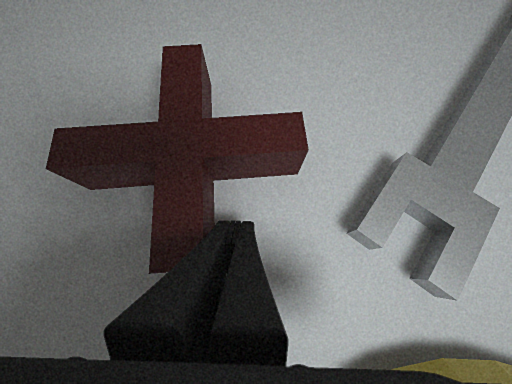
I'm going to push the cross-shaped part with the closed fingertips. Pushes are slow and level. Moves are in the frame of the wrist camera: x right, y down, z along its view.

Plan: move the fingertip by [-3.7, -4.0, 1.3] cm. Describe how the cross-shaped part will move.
It slides, and turns clockwise by about 25° (seen from above).

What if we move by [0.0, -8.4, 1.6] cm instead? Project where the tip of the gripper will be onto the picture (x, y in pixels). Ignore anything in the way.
[238, 78]

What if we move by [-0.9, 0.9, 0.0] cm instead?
[216, 252]

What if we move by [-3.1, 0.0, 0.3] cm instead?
[173, 232]

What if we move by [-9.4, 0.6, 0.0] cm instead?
[41, 246]
